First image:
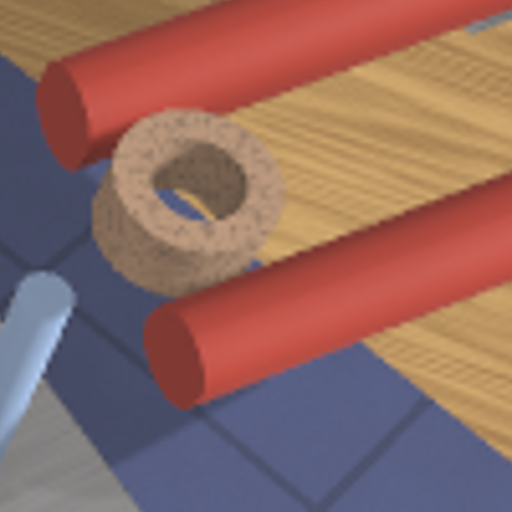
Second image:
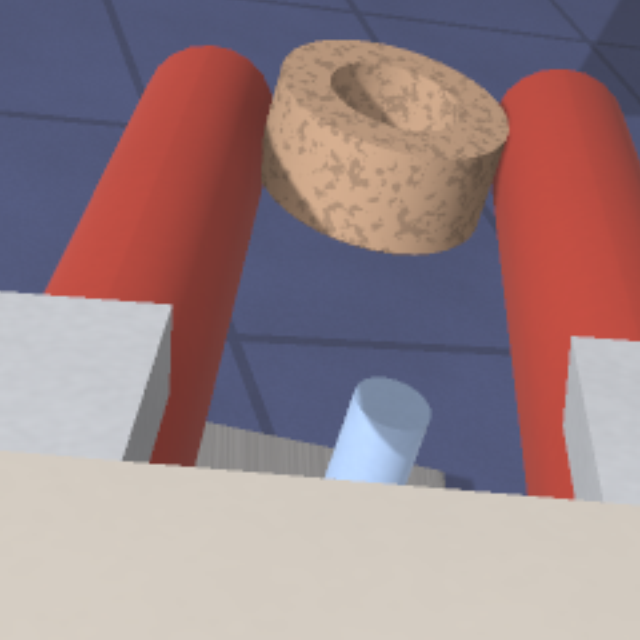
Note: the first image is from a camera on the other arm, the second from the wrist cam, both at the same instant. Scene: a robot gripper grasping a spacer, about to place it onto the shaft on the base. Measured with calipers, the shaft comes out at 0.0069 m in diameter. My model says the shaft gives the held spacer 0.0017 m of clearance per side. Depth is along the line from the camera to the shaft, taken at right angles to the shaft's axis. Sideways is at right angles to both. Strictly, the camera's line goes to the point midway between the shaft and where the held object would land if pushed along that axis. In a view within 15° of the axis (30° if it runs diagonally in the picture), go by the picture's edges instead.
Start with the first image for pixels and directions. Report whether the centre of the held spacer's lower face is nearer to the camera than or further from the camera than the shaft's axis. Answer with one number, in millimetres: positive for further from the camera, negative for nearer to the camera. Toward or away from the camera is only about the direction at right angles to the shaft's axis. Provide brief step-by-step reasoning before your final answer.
The first image: leading end at (172, 228), shaft at (45, 296)
The second image: leading end at (366, 190), shaft at (392, 403)
Let g be the gap along the axis, d the offset away from the first image's camera, and s the offset to the right in the first image
s ≈ 9.6 mm
In the first image it looks 11.5 mm out along the axis: 0.6 g + 0.8 d - 0.03 s = 11.5
In the second image it looks 14.4 mm out along the axis: 0.82 g - 0.36 d - 0.44 s = 14.4
Solving: g = 22.0 mm, d = -1.7 mm
So: -1.7
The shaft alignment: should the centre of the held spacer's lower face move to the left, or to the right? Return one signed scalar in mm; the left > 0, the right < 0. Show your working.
Leading end at (172, 228), shaft at (45, 296)
Gap along the axis ≈ 22.0 mm
Pushed straight on, it lands at (115, 340)
Its miss has a component of 81.6 px to the right
Scale that way ≈ 8.47 px/mm
Offset = 81.6 / 8.47 = 9.6 mm
So: 9.6
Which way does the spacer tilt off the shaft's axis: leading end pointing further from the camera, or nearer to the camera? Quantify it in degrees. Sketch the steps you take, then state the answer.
If it were straight, the spacer would be seen about 41° from end-on
It's seen about 40° from end-on
Its tail end leans 41 - 40 = 1° nearer to the camera, so its leading end points further from the camera
So: further, 1°
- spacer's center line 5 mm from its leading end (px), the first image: (187, 200)
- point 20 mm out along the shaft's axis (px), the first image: (90, 192)
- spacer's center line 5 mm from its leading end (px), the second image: (383, 135)
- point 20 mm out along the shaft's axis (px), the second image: (462, 209)
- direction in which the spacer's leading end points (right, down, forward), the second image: [-0.24, 0.90, 0.37]
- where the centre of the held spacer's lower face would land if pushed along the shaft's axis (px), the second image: (293, 411)
